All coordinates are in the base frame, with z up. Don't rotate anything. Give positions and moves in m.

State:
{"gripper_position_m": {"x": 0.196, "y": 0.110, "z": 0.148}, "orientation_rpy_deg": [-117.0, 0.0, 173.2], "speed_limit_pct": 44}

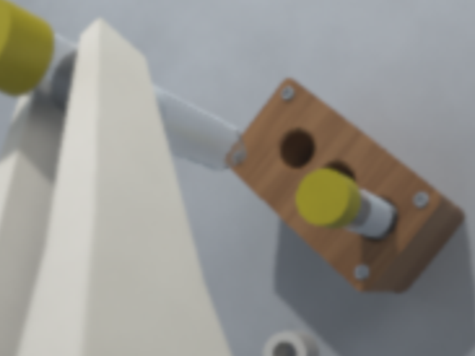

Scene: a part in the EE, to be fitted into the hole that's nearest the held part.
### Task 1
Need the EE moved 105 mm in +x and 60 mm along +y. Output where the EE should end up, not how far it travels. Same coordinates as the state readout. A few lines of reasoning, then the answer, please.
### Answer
Now at {"x": 0.196, "y": 0.110, "z": 0.148}
Move by {"x": 0.105, "y": 0.060, "z": 0.000}
x: 0.196 + 0.105 = 0.301
y: 0.110 + 0.060 = 0.170
z: 0.148 + 0.000 = 0.148
=> {"x": 0.301, "y": 0.170, "z": 0.148}
